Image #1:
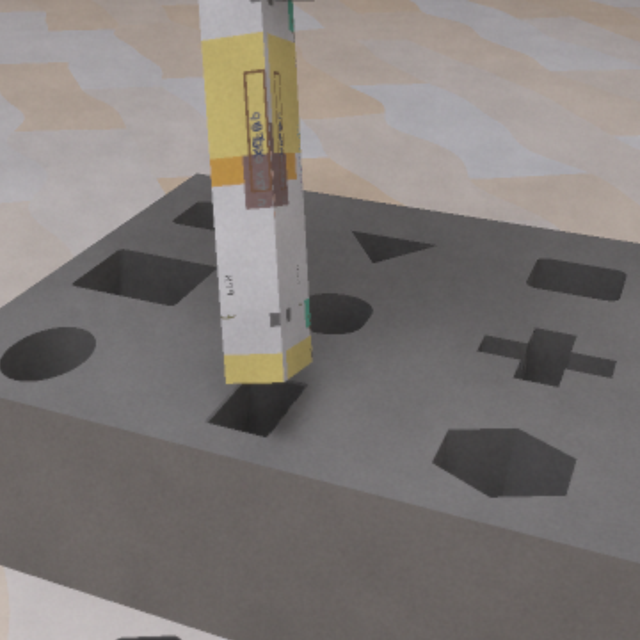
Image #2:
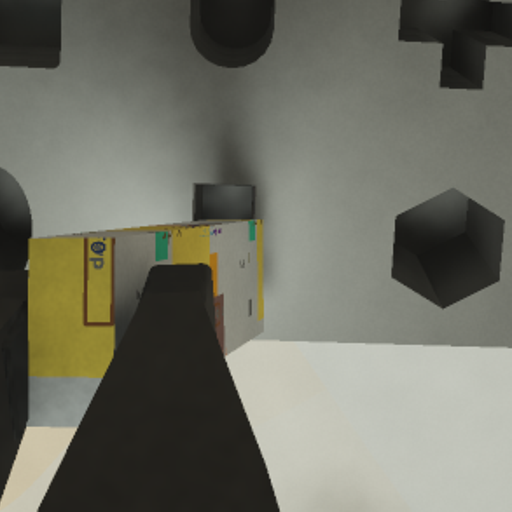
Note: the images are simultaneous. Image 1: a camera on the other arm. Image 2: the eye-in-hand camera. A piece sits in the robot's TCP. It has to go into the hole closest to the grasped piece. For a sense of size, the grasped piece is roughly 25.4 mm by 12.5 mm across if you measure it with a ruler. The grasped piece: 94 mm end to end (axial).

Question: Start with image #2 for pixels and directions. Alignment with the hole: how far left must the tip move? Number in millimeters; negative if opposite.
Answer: 4.1

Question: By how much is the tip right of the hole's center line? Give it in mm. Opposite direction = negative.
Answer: 4.1

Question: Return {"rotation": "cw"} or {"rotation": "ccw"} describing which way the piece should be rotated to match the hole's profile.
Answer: {"rotation": "cw"}

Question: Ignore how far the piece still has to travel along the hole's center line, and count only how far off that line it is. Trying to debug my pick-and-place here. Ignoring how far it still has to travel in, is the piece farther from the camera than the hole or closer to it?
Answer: Farther

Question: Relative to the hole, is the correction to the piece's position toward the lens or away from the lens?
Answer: Toward the lens

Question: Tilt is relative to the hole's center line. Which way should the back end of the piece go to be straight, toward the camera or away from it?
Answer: Away from the camera, by 14°.

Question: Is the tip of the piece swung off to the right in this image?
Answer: Yes.

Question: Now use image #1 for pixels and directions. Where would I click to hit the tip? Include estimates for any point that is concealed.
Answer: (270, 372)

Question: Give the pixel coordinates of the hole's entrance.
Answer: (257, 402)

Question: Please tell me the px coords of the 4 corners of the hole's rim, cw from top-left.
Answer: (250, 372), (305, 384), (266, 436), (206, 421)

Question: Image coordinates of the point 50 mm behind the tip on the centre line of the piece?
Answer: (255, 134)

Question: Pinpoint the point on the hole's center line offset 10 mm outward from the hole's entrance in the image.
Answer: (261, 363)

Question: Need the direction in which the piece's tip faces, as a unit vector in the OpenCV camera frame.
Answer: [0.09, 0.97, 0.22]

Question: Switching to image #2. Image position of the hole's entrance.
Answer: (222, 240)

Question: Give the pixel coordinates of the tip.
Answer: (236, 275)

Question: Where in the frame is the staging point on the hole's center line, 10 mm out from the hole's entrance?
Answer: (220, 253)

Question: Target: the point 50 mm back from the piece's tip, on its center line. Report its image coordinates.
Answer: (169, 298)

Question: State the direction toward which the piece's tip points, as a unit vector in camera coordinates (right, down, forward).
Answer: [0.16, 0.10, 0.98]

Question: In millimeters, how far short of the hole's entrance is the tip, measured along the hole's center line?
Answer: 10.8 mm

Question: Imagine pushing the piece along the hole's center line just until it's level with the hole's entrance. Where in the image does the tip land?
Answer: (237, 259)

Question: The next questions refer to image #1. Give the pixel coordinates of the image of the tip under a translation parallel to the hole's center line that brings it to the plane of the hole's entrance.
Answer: (266, 415)

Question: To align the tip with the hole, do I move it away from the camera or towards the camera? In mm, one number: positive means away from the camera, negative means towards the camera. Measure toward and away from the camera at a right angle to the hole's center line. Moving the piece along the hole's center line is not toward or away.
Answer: 5.7

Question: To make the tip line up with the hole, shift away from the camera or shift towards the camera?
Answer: Away
